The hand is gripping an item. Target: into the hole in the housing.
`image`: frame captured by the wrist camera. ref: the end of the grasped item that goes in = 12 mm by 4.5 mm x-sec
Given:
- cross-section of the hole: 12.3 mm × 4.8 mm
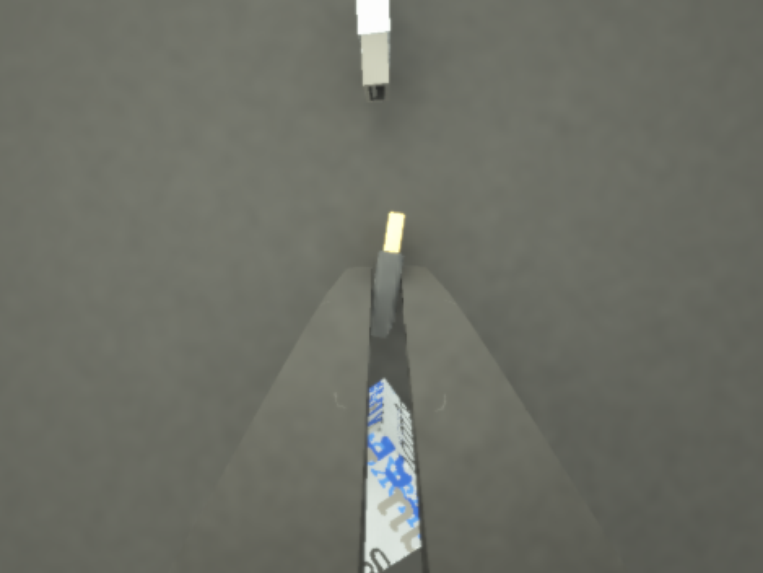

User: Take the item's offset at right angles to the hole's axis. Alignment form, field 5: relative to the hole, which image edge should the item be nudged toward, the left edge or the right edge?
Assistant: Left edge
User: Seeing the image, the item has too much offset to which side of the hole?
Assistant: The right
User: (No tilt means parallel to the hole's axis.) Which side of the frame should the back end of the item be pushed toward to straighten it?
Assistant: Right
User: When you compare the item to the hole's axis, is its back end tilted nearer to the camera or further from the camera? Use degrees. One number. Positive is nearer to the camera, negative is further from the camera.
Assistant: 3
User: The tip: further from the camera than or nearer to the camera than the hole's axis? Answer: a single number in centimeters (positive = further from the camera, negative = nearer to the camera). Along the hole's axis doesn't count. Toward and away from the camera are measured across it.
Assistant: 0.6
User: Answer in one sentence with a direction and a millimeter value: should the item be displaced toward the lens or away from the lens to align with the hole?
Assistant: It should be displaced 6 mm toward the lens.
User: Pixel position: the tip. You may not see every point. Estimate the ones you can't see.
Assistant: (396, 215)
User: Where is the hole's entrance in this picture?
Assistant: (377, 93)
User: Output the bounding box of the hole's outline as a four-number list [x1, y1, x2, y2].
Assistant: [368, 85, 385, 100]
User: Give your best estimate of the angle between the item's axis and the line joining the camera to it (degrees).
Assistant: 84°
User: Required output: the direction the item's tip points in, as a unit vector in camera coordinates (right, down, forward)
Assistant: [0.15, -0.99, 0.04]
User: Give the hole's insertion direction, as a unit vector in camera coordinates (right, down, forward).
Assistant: [-0.04, -1.00, 0.02]
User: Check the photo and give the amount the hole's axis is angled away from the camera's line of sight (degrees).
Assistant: 70°
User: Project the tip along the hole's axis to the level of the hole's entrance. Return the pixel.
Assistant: (391, 98)
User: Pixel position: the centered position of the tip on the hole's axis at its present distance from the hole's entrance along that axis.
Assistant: (382, 214)
